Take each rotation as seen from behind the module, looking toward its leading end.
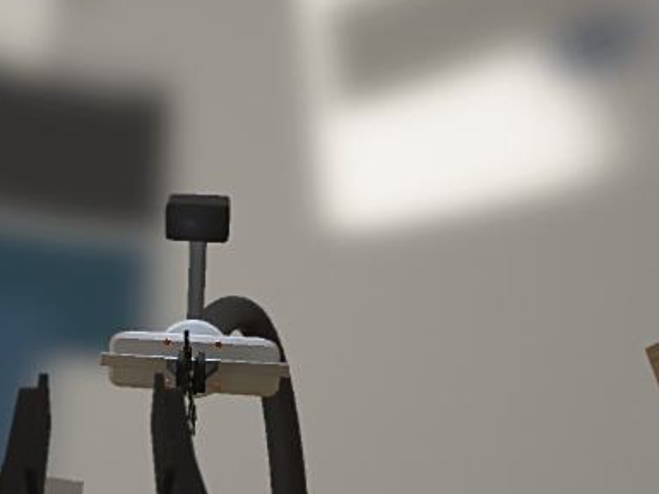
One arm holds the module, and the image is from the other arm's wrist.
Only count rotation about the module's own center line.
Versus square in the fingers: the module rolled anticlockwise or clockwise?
Clockwise
